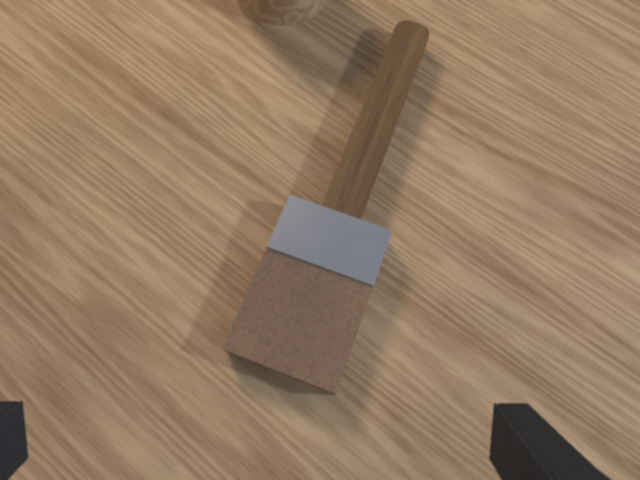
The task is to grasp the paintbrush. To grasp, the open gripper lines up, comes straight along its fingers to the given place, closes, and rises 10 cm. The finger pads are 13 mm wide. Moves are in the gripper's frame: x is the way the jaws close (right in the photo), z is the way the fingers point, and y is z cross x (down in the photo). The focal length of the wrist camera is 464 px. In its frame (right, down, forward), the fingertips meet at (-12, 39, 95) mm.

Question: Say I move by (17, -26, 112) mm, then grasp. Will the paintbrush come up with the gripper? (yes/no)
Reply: yes
